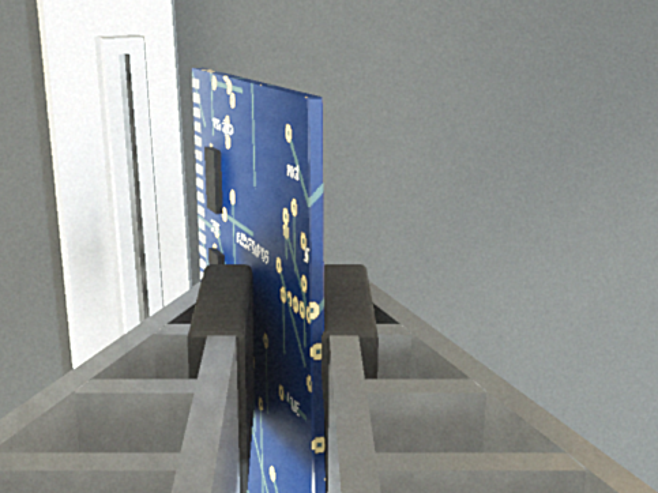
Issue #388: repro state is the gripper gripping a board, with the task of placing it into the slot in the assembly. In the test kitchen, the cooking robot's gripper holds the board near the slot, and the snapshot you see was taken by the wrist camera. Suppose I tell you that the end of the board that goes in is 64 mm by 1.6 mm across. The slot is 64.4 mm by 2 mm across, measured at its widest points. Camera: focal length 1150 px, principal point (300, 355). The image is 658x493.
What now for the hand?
Shift the board 5 mm left and 1 mm up in the image. Then slide it straight in.
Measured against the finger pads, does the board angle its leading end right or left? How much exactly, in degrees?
Left, 18.0°
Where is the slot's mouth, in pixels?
(139, 245)
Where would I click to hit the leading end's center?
(206, 287)
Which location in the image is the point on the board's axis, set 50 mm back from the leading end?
(312, 391)
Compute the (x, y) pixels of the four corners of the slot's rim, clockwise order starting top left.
(118, 58), (130, 57), (157, 414), (146, 415)
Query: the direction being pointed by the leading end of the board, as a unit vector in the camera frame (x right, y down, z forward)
[-0.31, -0.28, 0.91]
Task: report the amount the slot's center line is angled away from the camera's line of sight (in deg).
15.4°
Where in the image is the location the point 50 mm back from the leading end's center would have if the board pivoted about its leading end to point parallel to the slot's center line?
(312, 391)
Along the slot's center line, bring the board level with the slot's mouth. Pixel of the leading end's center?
(164, 246)
